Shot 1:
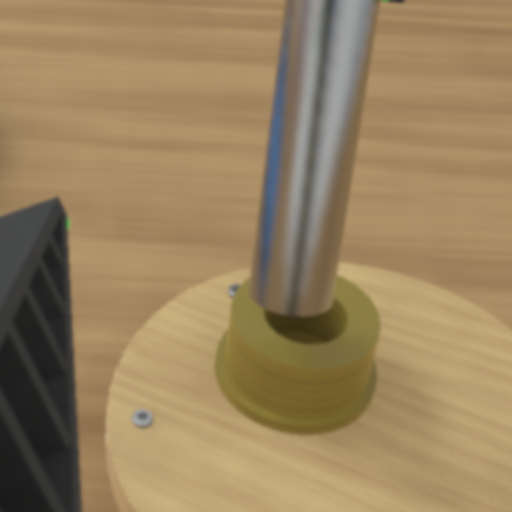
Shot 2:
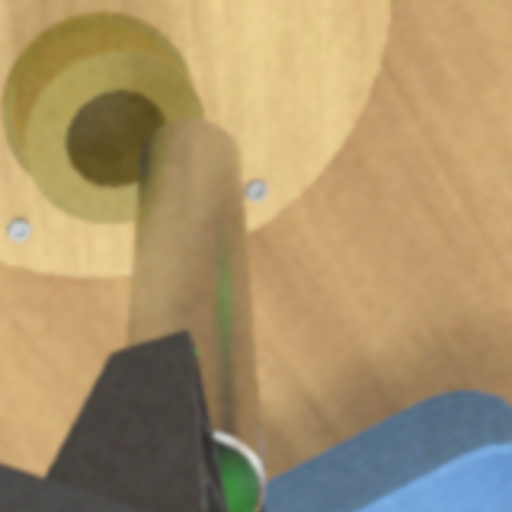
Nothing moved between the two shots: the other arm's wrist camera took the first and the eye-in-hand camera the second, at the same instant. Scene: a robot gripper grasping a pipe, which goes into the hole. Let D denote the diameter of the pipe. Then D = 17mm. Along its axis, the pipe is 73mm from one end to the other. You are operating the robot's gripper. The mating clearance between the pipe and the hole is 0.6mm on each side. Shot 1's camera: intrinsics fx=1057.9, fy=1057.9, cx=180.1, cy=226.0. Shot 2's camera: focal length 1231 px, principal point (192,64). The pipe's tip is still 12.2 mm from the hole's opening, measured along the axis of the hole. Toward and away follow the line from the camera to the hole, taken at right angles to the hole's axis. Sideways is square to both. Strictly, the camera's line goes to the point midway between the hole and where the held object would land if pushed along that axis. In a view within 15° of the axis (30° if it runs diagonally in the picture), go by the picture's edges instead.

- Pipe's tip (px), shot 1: (290,296)
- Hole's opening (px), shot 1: (305,314)
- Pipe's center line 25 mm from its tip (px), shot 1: (306,179)
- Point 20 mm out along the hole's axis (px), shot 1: (319,242)
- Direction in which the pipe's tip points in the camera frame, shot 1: [-0.09, 0.92, 0.37]
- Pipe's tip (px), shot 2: (191,163)
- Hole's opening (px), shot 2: (117,139)
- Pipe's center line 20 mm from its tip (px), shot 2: (190,230)
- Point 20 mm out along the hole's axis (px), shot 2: (143,185)
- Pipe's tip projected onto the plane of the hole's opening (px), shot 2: (173,137)
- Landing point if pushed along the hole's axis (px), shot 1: (282,340)
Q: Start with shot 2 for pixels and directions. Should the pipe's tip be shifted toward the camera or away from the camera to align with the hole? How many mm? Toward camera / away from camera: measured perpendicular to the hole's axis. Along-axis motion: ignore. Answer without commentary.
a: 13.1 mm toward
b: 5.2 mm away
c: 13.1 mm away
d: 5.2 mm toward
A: d
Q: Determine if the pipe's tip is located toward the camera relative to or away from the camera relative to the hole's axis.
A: Away
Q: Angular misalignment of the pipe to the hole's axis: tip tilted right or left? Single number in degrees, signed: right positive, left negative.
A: 16
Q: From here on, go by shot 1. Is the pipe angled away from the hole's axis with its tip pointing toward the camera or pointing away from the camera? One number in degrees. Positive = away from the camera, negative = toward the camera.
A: -16
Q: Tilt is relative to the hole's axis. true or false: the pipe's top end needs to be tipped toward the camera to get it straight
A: true
